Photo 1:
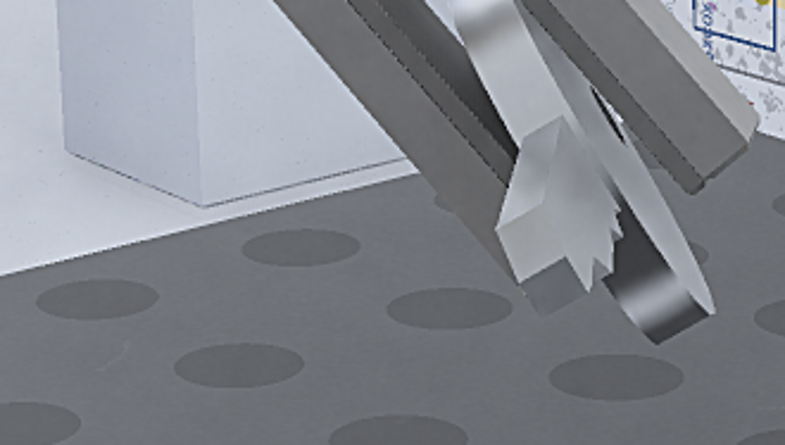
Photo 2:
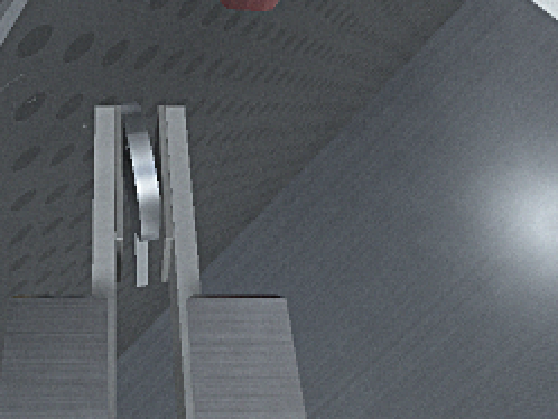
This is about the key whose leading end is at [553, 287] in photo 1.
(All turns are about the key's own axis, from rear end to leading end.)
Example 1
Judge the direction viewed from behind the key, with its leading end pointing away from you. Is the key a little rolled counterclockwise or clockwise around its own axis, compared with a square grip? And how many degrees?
10° counterclockwise
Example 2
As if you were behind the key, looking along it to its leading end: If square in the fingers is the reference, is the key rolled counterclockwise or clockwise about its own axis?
counterclockwise
